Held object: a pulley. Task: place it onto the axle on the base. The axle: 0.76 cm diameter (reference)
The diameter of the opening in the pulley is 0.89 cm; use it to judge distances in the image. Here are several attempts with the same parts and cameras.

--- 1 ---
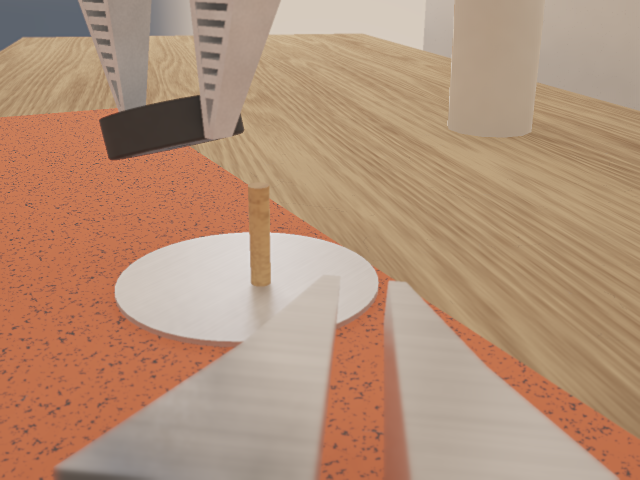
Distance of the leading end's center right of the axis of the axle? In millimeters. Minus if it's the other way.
-27.5
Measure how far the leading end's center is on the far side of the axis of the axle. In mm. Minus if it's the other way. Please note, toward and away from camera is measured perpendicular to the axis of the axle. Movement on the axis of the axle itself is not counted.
10.1
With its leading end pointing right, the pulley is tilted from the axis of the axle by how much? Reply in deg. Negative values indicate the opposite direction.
11
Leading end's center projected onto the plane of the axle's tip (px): (180, 180)
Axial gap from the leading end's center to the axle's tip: 12.2 mm

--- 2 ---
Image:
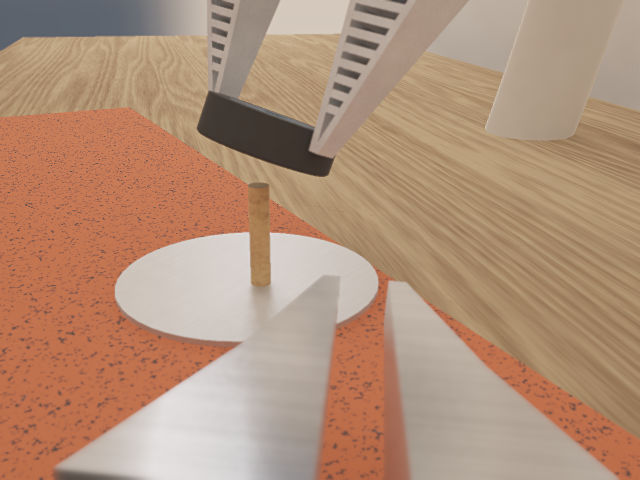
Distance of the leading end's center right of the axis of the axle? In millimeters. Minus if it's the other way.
1.7
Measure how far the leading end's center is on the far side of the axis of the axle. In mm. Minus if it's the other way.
1.4
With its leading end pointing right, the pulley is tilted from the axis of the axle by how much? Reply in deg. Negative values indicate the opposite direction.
-20
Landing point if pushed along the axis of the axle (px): (263, 184)
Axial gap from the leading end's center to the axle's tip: 11.1 mm

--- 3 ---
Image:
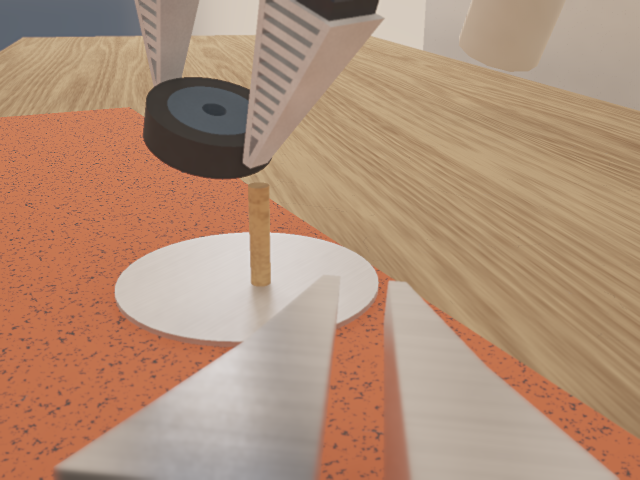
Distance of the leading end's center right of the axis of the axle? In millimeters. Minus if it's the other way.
-17.3
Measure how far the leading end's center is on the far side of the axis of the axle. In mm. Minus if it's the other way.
21.8
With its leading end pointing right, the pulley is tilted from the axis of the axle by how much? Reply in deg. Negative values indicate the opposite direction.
-11
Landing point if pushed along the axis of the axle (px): (210, 170)
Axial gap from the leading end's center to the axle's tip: 10.6 mm

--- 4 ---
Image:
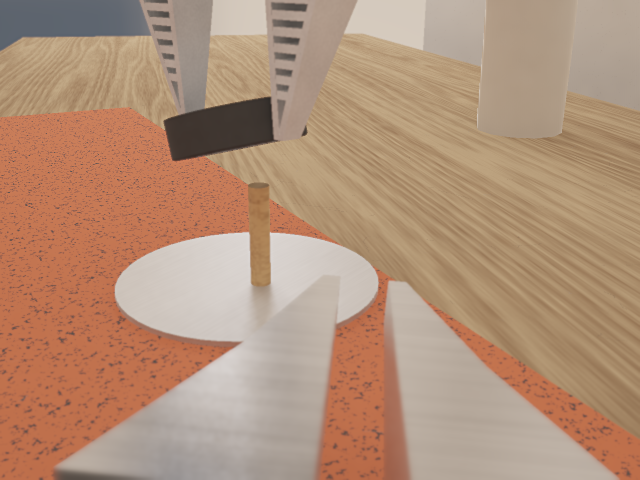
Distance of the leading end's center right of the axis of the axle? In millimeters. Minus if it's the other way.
-5.8
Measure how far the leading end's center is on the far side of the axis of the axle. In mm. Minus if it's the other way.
4.7
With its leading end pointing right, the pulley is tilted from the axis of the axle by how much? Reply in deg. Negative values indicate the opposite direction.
10
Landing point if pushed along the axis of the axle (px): (242, 181)
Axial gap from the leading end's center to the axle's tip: 12.2 mm

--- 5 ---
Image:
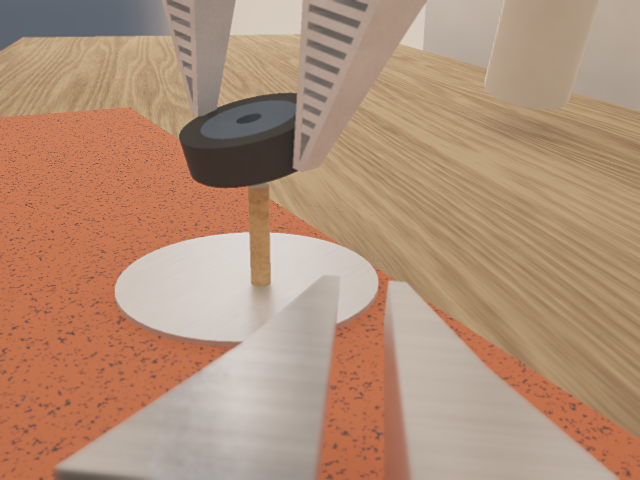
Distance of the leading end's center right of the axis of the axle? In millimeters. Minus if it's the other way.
0.5
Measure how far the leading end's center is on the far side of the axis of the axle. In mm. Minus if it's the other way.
-1.8
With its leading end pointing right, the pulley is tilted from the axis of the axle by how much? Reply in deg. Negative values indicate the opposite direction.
13
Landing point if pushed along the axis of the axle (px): (259, 186)
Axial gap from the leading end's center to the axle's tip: 10.6 mm

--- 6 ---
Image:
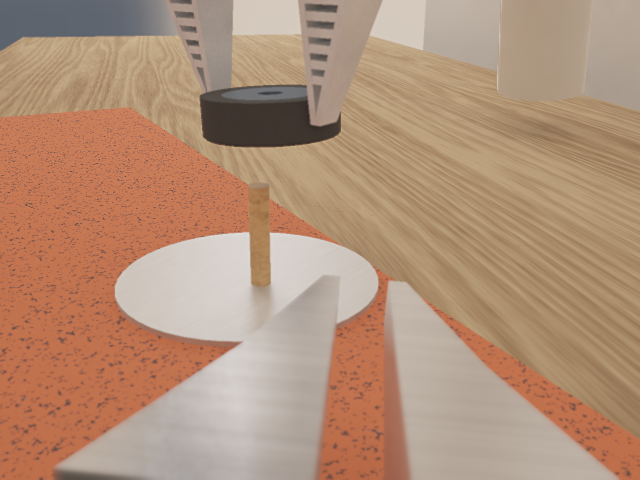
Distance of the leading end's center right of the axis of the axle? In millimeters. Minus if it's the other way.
5.2
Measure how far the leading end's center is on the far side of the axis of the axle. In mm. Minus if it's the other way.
4.8
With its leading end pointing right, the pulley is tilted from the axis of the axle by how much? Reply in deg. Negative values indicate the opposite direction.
2
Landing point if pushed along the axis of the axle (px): (273, 181)
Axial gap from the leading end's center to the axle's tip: 17.2 mm
